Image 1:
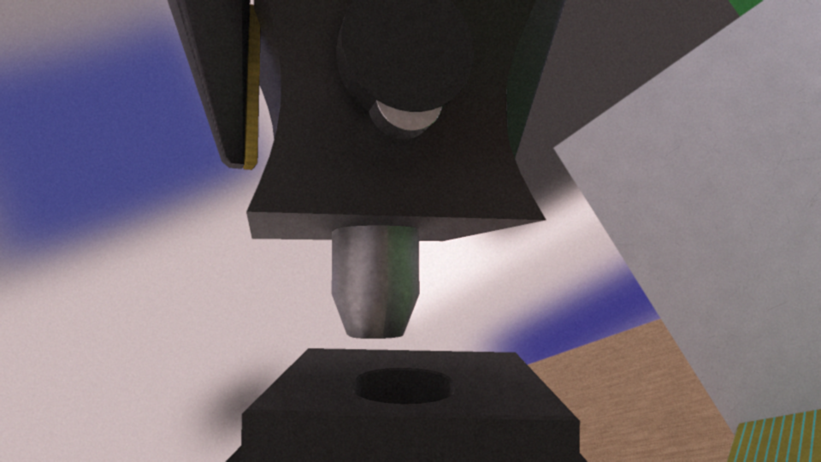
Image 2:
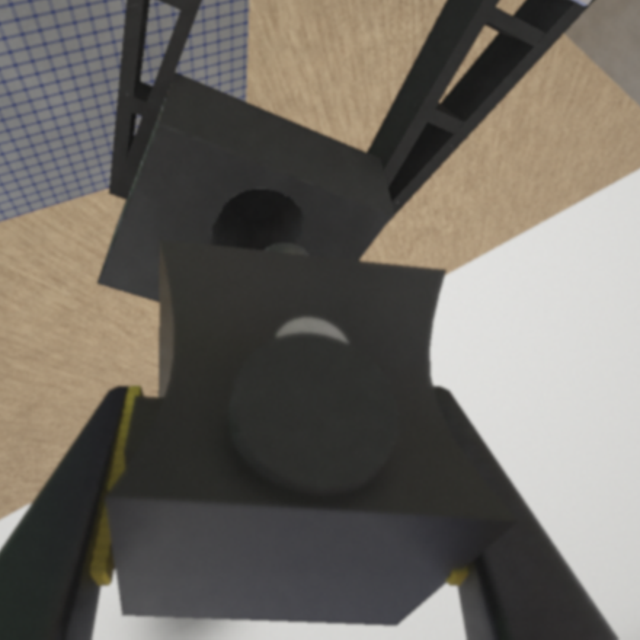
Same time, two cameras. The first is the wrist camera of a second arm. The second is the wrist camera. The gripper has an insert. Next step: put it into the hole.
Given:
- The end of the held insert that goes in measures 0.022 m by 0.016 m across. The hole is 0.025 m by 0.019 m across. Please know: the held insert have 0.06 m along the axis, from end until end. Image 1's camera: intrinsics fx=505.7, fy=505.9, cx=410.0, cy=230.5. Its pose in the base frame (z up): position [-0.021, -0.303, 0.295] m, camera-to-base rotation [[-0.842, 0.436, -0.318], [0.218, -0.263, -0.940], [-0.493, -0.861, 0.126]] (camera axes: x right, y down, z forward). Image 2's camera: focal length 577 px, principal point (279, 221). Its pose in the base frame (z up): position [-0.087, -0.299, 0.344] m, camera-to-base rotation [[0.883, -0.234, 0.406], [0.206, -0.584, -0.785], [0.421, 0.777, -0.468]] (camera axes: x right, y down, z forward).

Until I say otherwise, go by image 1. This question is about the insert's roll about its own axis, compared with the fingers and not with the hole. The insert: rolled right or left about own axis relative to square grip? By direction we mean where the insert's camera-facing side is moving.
Left
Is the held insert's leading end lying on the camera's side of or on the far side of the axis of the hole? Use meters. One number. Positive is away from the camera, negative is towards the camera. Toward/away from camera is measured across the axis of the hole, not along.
-0.002
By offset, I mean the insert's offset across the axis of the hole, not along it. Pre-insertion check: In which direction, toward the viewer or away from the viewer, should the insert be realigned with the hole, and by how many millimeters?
Away from the viewer, 2 mm
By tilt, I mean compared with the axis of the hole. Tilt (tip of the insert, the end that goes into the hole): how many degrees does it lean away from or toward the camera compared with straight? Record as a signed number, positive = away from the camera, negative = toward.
-3.9°
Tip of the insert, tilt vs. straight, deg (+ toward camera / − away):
3.9°
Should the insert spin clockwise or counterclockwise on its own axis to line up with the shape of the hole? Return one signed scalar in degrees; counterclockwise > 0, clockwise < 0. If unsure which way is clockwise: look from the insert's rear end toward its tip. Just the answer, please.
-16.8
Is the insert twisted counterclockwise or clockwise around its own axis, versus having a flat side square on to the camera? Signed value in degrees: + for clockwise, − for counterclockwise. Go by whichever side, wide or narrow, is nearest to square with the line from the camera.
-12.4
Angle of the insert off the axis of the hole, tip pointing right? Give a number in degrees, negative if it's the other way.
1.4
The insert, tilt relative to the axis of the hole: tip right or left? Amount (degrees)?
1.4° right
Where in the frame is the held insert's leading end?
(374, 334)
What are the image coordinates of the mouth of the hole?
(403, 383)
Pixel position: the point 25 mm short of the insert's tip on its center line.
(374, 207)
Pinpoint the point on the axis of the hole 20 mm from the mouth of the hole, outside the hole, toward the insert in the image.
(405, 282)
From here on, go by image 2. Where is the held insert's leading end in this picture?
(283, 265)
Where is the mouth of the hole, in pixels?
(256, 232)
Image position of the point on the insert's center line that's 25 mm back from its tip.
(283, 364)
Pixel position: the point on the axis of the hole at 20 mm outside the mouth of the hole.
(253, 296)
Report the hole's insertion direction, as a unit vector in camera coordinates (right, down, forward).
[0.00, -0.63, 0.78]
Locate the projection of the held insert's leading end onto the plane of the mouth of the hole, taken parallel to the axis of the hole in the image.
(282, 235)
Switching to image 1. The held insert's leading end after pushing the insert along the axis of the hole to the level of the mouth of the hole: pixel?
(373, 385)
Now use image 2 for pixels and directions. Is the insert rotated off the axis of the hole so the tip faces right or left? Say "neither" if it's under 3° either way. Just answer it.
neither
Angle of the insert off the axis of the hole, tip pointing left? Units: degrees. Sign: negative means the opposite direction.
-0.1
